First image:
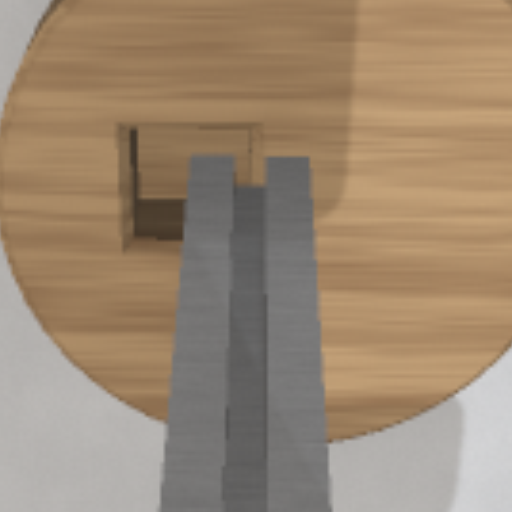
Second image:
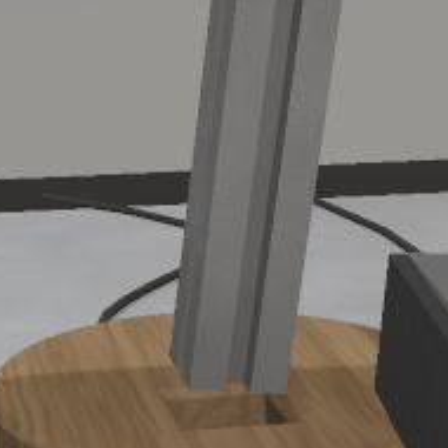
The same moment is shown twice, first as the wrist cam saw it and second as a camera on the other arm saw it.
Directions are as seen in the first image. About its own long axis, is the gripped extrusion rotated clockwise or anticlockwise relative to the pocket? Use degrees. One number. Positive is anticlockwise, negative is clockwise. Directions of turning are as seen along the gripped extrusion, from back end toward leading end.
0
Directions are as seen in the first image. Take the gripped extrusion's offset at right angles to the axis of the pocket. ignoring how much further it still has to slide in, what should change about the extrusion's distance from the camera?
make it closer
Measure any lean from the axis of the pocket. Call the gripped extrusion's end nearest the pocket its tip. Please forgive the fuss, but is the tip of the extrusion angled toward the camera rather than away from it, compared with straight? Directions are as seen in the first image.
Yes
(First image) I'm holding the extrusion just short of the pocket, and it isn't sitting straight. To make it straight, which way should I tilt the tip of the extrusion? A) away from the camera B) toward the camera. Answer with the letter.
A
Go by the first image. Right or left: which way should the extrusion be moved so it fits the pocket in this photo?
left
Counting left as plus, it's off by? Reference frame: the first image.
-10.1 mm
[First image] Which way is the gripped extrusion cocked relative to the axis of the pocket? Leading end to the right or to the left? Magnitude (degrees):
1° right
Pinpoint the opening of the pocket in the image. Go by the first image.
(190, 190)
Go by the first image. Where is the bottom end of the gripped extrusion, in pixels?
(249, 207)
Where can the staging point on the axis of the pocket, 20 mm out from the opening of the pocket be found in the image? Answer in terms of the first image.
(188, 239)
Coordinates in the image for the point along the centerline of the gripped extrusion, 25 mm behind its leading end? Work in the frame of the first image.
(248, 288)
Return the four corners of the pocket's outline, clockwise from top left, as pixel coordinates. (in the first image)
(128, 132), (251, 133), (250, 244), (132, 244)
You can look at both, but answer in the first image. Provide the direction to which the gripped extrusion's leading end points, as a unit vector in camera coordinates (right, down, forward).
[0.00, -0.61, 0.79]
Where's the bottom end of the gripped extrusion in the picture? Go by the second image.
(225, 374)
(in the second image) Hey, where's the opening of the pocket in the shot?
(228, 404)
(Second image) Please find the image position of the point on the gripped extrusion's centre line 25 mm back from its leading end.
(240, 259)
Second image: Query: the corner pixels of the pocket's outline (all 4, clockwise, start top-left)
(167, 391), (265, 384), (293, 419), (188, 426)
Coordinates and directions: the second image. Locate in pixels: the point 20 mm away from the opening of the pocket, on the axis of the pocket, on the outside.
(228, 309)
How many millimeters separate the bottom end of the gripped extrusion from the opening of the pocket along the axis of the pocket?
2.8 mm
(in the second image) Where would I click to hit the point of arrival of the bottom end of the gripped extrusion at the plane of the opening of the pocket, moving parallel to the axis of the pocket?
(225, 387)
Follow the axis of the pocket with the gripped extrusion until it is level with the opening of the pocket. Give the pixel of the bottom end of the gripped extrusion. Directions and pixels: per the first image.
(249, 200)
